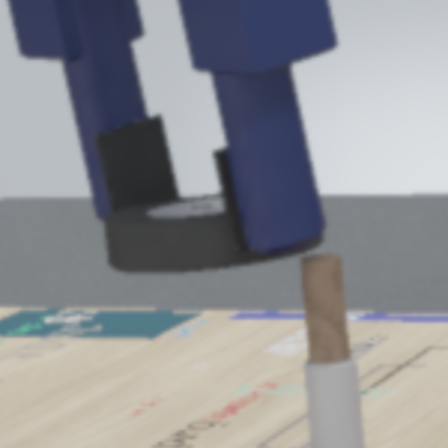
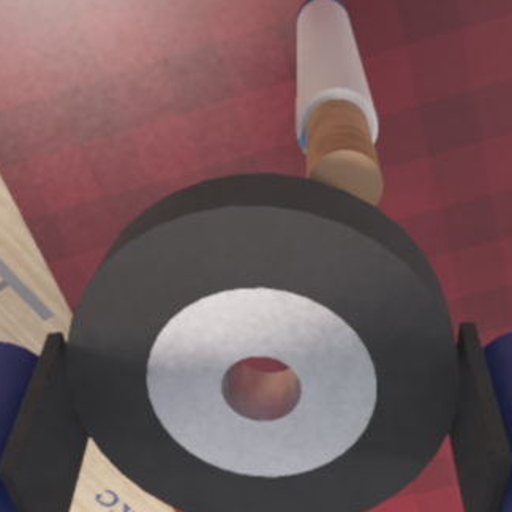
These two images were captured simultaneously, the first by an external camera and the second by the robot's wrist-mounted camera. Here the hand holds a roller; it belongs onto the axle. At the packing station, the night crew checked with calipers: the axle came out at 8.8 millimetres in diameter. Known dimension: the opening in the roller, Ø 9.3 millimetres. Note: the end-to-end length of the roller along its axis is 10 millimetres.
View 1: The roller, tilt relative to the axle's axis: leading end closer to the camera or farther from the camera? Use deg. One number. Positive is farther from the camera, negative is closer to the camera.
-3
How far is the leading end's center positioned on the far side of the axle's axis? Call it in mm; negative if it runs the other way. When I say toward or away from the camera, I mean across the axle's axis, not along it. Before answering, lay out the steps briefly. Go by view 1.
View 1: leading end at (216, 254), axle at (320, 257)
View 2: leading end at (268, 342), axle at (344, 187)
Let g be the gap along the axis, d the offset away from view 1's camera, and s the offset to the right in view 1
s ≈ -21.4 mm
In view 1 it looks 2.2 mm out along the axis: 0.98 g + 0.18 d = 2.2
In view 2 it looks -12.1 mm across the axis (right is positive): -0.76 d + 0.65 s = -12.1
Solving: g = 2.7 mm, d = -2.4 mm
Answer: -2.4
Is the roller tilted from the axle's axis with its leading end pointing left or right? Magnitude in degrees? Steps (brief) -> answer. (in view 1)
Leading end at (216, 254)
10 mm back along its center line: (210, 206)
If it were straight, that would be at (212, 206)
The difference has a component of 1.4 px left
At about 4.82 px/mm, that's 1.4 / 4.82 = 0.3 mm
Its tail end leans asin(0.3 / 10) = 2° that way, so its leading end points right
Answer: right, 2°
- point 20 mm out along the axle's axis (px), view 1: (311, 161)
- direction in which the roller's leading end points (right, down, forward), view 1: [0.12, 0.99, -0.05]
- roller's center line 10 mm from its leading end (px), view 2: (261, 389)
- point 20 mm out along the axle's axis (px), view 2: (355, 265)
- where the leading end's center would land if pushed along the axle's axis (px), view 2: (269, 331)
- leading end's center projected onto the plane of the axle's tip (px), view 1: (217, 267)
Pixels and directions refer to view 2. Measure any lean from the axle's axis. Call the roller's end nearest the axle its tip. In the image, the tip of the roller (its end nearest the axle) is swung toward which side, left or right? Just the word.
right
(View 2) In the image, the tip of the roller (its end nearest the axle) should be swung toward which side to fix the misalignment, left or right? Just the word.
left
